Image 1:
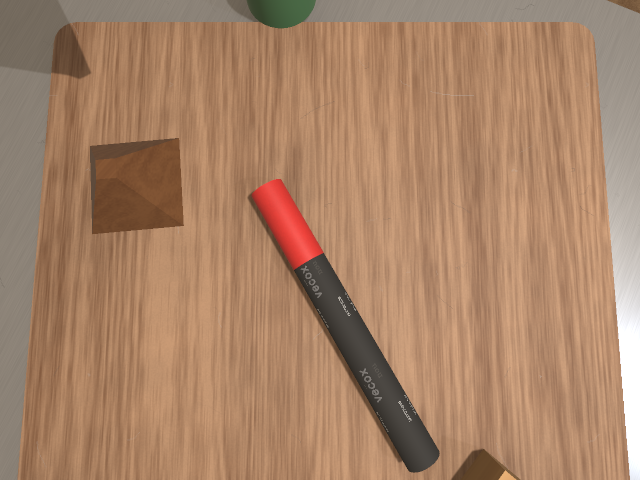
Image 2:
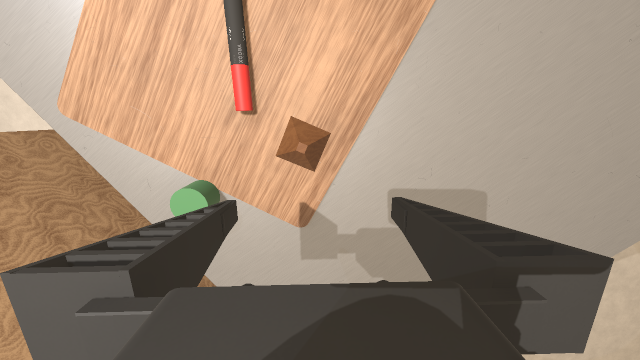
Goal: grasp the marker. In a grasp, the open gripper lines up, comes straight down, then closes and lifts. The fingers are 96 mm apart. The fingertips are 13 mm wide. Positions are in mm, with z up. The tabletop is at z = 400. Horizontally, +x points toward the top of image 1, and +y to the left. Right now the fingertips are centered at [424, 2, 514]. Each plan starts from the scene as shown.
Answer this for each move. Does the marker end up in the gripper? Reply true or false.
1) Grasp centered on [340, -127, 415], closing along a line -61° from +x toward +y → false
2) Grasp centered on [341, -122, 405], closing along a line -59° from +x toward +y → true
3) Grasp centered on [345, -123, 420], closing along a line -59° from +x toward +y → false
